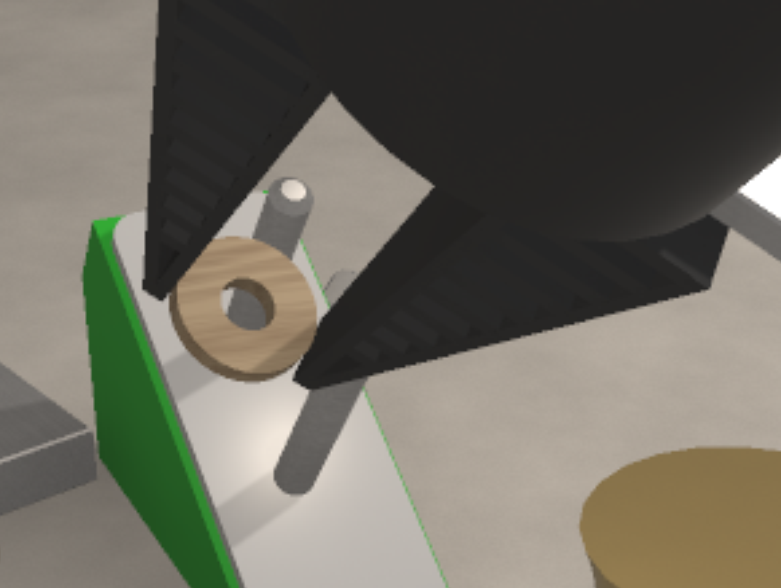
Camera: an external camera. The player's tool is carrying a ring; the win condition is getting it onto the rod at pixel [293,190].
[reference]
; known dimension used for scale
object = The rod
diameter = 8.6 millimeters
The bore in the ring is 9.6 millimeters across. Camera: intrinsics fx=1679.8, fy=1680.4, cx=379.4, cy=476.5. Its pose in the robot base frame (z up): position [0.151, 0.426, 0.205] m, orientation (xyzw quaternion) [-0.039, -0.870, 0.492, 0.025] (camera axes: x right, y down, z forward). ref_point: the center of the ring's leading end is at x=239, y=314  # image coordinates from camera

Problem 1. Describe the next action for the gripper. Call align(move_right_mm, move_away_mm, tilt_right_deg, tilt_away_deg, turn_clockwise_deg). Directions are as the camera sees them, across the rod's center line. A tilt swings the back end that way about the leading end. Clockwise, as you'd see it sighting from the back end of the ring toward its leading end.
align(1.5, 36.1, -11, 2, 0)

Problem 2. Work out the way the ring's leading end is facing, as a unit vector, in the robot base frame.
[0.37, -0.58, -0.73]

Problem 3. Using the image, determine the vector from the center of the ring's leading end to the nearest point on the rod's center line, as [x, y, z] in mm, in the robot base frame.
[-12.9, -29.8, 16.0]
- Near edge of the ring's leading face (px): x=217, y=375
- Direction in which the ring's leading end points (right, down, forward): [-0.43, 0.34, 0.84]
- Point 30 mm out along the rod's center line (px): x=331, y=84
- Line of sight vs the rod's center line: 38.3 degrees
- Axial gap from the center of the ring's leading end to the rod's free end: 9.7 mm
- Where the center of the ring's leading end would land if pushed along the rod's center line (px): x=228, y=344
